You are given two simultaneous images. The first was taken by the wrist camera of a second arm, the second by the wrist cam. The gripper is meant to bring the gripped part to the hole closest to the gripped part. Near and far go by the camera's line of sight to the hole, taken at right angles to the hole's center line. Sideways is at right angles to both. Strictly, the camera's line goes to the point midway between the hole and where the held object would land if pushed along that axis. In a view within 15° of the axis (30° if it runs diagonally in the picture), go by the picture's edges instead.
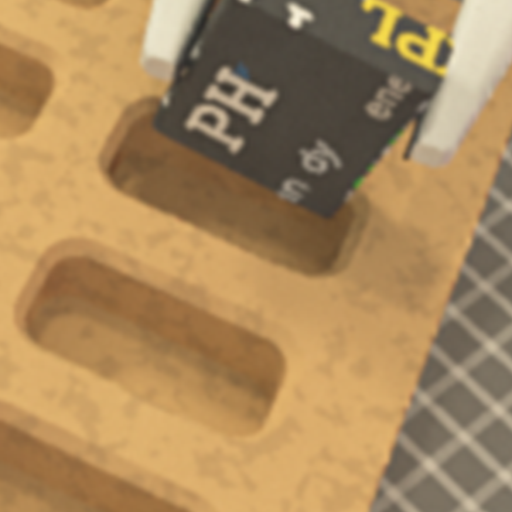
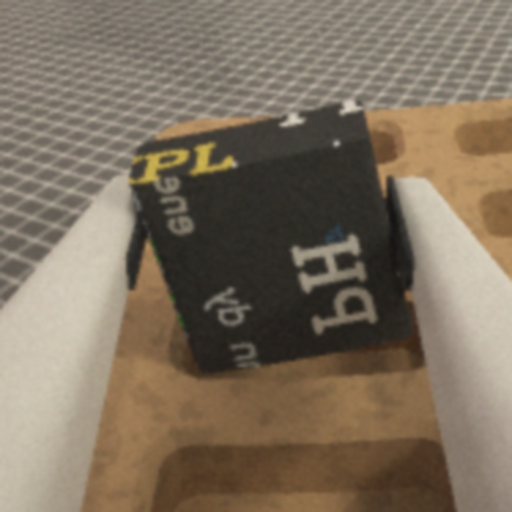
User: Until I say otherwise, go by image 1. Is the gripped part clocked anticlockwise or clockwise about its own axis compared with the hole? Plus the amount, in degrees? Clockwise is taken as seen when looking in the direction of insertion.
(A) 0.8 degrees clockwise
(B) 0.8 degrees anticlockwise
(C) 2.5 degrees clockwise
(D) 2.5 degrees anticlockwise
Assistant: D

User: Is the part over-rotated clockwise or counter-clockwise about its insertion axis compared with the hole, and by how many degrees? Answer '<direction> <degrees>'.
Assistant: counter-clockwise 2.5

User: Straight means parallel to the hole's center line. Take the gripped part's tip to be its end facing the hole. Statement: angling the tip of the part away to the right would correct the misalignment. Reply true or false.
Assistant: true

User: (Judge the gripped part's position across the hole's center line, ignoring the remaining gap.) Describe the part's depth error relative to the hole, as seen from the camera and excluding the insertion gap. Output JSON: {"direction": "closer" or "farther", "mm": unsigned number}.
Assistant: {"direction": "farther", "mm": 5.0}

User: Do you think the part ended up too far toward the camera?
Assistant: No

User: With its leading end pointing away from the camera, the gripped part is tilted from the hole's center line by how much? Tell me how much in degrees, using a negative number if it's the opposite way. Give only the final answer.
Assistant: 0.1

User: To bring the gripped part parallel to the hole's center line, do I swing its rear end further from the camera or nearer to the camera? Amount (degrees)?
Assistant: Further, 0.1 degrees
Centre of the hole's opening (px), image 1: (233, 184)
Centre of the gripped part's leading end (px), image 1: (251, 148)
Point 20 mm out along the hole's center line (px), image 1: (265, 105)
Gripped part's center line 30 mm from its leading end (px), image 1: (332, 35)
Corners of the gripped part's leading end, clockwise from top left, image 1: (173, 75), (352, 167), (331, 222), (148, 128)
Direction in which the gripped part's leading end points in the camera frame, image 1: [-0.21, 0.52, 0.83]
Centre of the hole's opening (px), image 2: (306, 330)
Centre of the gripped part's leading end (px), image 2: (303, 333)
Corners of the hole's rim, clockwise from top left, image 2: (191, 298), (423, 288), (436, 360), (176, 370)
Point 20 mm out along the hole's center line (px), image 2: (297, 228)
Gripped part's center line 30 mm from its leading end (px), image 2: (255, 169)
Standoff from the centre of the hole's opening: 3.8 mm
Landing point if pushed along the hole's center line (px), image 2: (305, 351)
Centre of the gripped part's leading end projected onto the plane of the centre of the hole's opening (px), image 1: (245, 162)

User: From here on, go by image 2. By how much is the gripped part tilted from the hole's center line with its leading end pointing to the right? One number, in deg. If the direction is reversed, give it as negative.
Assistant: 8.9
